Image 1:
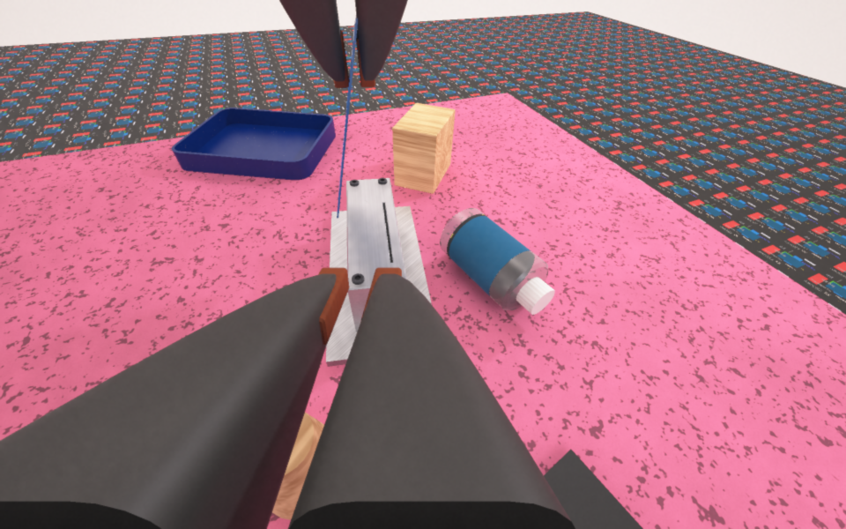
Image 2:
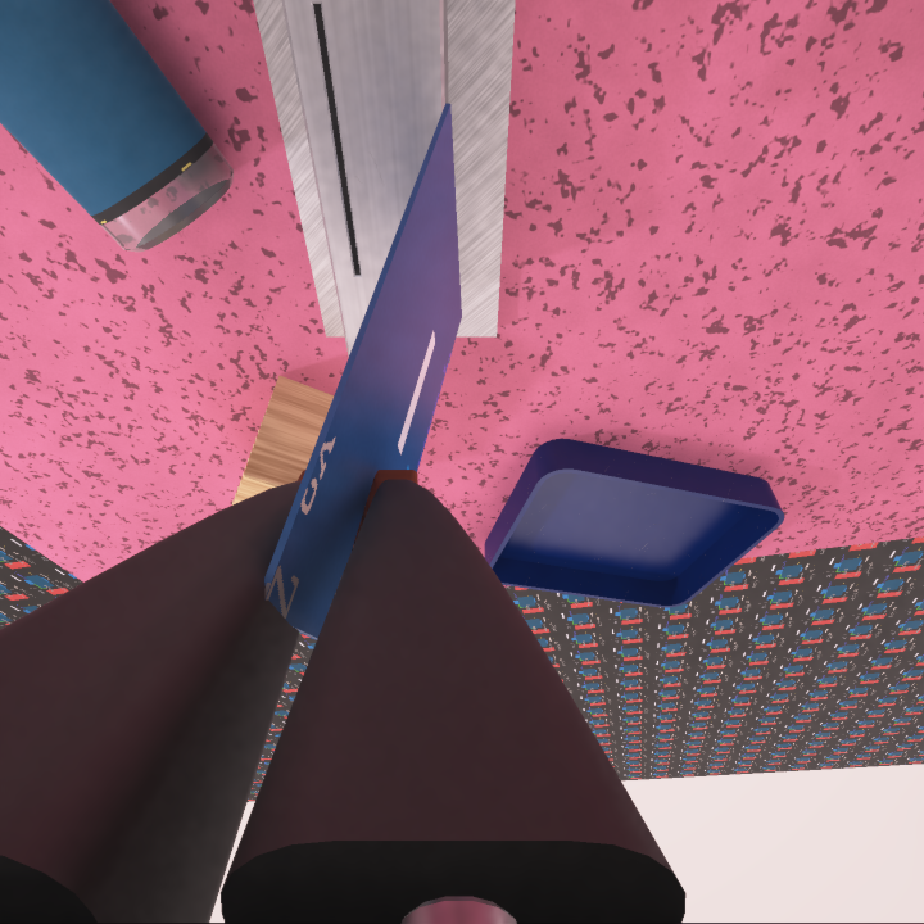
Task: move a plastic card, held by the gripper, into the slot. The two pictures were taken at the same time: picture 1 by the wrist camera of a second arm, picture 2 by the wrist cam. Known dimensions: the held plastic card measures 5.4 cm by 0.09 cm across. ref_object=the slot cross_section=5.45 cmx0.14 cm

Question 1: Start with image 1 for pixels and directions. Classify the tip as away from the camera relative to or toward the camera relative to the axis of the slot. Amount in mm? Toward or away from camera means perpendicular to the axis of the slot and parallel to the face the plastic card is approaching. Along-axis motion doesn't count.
Away, 9 mm
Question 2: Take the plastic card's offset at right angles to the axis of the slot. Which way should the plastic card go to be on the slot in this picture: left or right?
right
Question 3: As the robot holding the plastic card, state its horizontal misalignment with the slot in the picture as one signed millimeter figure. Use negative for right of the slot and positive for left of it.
+25 mm
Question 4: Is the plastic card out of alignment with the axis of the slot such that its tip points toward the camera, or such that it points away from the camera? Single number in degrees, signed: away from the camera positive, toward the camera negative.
-17
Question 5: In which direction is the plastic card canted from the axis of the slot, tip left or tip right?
Left
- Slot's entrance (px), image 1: (387, 229)
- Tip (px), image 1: (338, 201)
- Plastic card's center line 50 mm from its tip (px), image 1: (347, 105)
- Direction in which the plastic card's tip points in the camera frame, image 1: [-0.20, 0.88, 0.43]
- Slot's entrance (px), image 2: (340, 162)
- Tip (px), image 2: (455, 231)
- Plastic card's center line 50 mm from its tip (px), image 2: (390, 434)
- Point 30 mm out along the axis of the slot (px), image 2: (316, 222)
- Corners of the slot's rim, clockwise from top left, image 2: (313, 10), (321, 10), (359, 272), (354, 272)
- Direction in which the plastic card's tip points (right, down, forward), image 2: [0.22, -0.89, 0.40]
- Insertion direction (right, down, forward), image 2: [0.00, -0.74, 0.67]
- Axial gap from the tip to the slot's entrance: 16 mm
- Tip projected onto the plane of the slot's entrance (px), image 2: (456, 199)
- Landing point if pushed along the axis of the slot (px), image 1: (342, 224)
